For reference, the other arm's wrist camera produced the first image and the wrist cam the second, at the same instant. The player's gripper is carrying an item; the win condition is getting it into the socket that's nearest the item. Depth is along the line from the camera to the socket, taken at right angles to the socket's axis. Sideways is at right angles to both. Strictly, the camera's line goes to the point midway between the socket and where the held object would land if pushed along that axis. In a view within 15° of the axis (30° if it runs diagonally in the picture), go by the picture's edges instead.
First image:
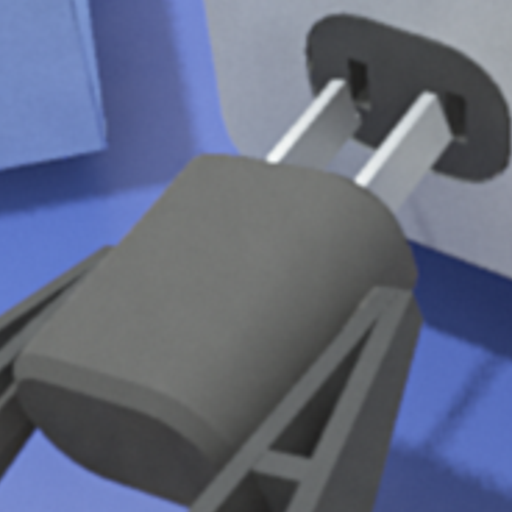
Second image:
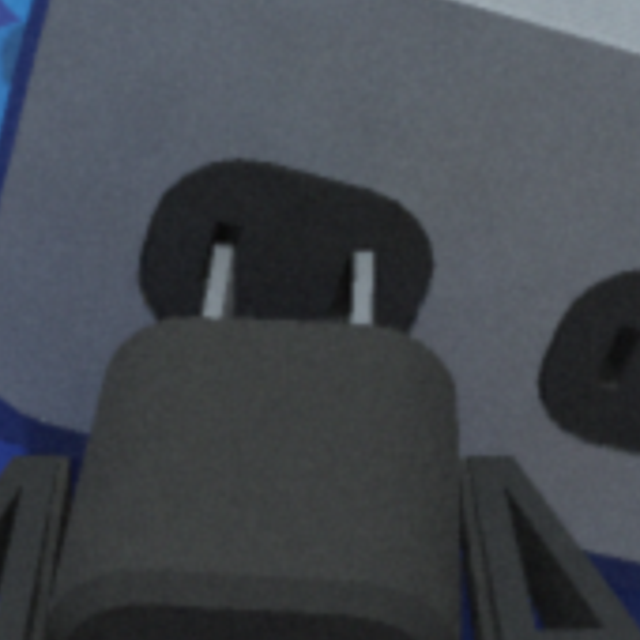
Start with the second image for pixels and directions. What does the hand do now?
Swing the item's back end 3° right and 2° toward the camera, pivoting on its leading end. Turn it 16° clockwise, as seen from its back end. Shift the item 0.8 mm left and 1.9 mm away from the camera. Then push it straight in.

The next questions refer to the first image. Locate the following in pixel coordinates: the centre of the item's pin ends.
(393, 106)

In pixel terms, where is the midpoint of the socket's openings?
(406, 100)

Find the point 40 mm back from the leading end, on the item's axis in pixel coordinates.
(183, 369)

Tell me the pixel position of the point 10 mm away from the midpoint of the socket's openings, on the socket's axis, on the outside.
(363, 156)

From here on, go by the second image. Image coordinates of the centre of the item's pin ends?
(294, 275)

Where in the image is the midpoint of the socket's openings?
(285, 272)

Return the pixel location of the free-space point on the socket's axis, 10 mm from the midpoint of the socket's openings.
(283, 333)

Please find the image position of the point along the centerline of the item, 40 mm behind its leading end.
(259, 584)

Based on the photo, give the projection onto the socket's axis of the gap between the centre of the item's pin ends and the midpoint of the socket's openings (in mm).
3.4 mm

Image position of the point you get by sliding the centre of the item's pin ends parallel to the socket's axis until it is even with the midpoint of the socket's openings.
(294, 255)

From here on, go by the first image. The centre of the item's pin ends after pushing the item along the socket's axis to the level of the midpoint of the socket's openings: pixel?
(408, 87)
